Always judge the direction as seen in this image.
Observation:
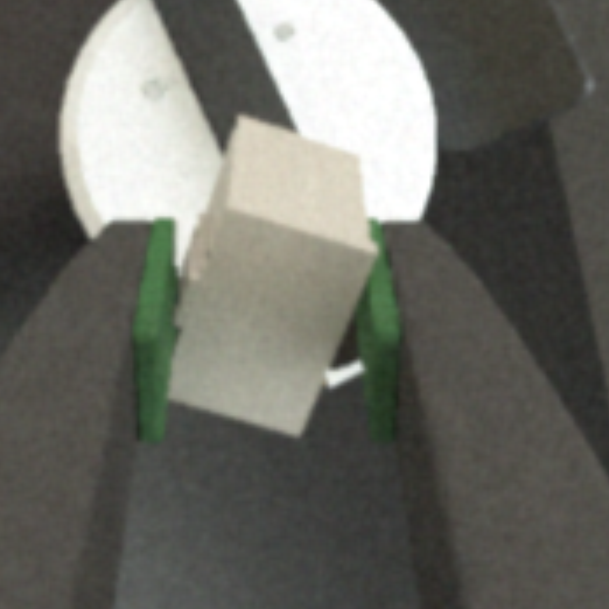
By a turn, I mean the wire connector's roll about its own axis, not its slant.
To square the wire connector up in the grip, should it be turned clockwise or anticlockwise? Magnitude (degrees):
19° anticlockwise
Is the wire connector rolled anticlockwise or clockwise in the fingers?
clockwise
